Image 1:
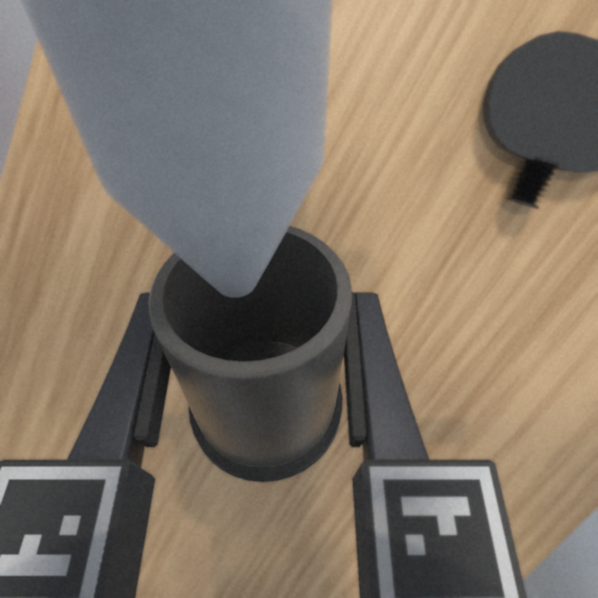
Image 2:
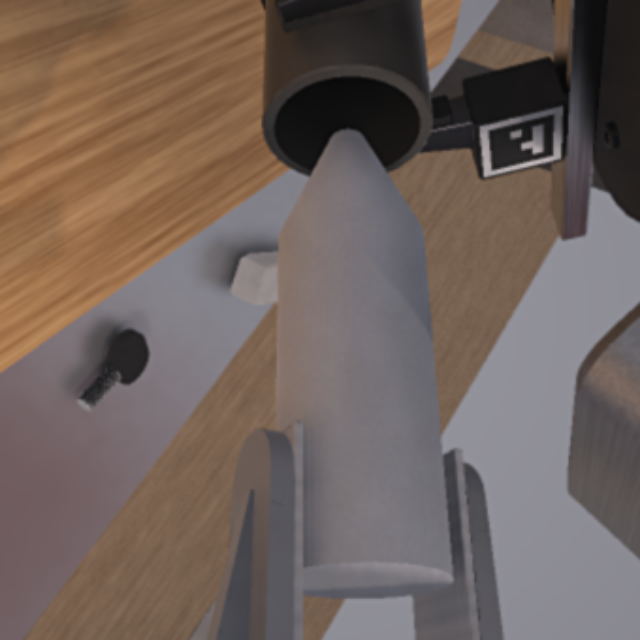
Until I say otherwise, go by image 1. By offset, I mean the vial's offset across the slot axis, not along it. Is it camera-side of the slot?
No.
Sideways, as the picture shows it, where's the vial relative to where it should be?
Too far left
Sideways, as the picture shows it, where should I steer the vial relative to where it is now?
Further right
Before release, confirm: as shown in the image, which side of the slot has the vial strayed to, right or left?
Left
